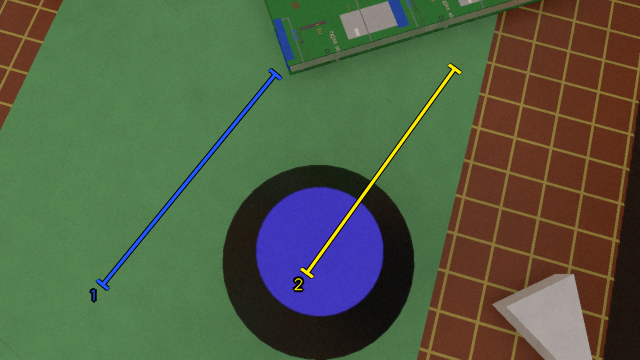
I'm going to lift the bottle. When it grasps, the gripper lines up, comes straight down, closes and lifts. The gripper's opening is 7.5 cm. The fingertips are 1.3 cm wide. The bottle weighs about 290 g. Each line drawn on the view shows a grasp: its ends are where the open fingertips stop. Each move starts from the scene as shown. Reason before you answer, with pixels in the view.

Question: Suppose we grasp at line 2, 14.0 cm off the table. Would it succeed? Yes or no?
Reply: Open fingertips: (306, 272) and (454, 68)
Way in: a finger hits the bottle at (280, 258).
Answer: No

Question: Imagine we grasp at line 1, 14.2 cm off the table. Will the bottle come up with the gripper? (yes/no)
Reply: Open fingertips: (102, 284) and (275, 74)
Way in: clear.
Between the pads: nothing. They close 2.1 cm to the side of it.
Answer: no
